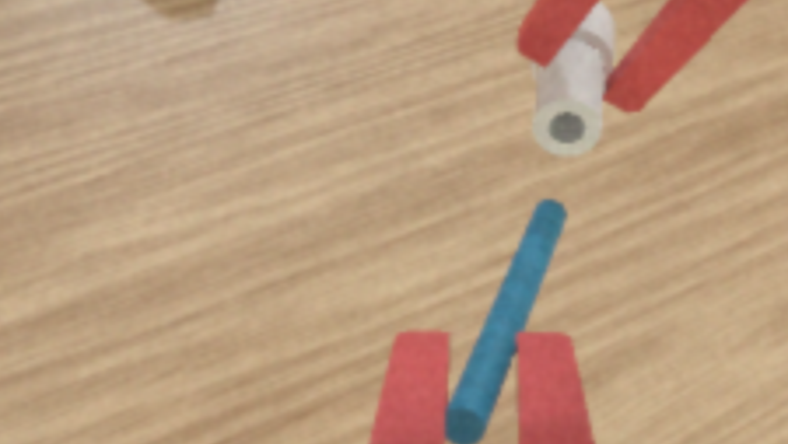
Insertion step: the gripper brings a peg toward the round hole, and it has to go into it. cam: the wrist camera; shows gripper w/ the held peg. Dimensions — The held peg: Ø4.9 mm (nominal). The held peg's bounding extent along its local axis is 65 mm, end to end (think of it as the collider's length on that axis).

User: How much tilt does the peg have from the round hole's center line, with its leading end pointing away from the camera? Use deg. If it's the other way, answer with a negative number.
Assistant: 17
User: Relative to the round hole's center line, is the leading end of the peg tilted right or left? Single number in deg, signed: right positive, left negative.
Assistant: 7
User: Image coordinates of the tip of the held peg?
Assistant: (550, 214)
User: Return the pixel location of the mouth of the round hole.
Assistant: (567, 128)
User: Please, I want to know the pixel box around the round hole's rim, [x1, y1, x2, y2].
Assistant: [548, 112, 585, 143]
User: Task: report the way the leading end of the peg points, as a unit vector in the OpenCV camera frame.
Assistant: [0.21, -0.44, 0.87]
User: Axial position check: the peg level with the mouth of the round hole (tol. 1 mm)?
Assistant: no
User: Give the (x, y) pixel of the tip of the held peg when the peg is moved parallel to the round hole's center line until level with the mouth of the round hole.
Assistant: (557, 127)
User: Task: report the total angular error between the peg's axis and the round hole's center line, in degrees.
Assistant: 18 degrees
